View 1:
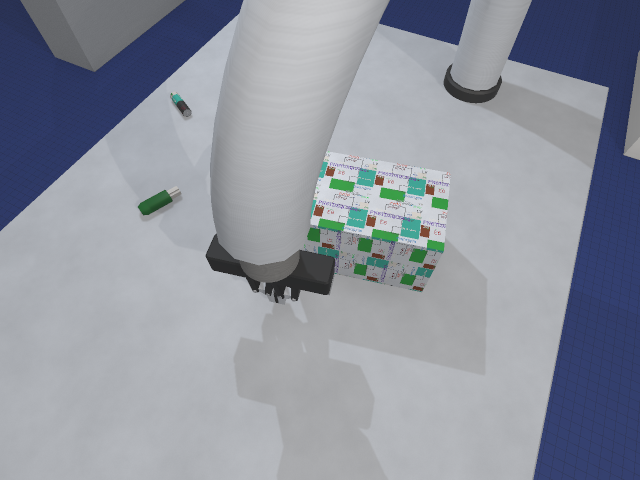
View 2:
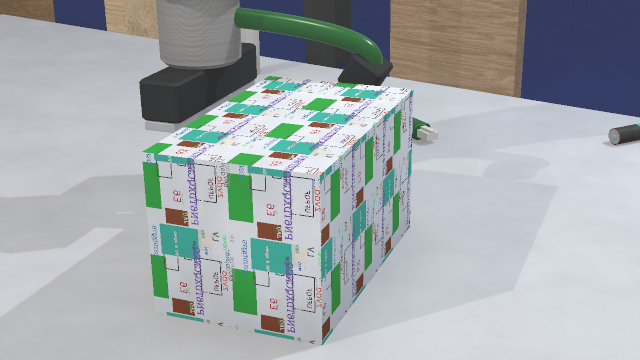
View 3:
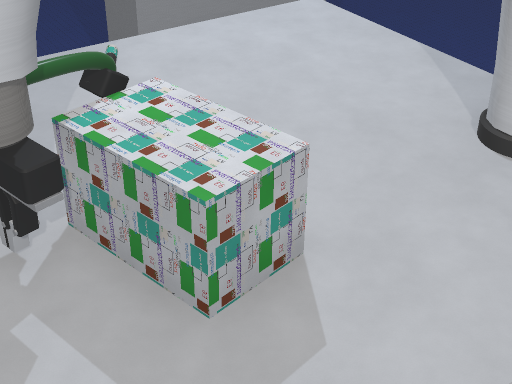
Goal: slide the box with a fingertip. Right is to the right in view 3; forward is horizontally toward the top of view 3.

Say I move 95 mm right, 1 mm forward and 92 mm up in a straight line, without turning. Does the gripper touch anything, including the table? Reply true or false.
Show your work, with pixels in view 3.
Path of the gripper's tip: [15, 244] to [129, 140]
Height above the table: 9 mm to 101 mm
After 7 mm, the body of the gripper hits the box at [116, 92].
Answer: true
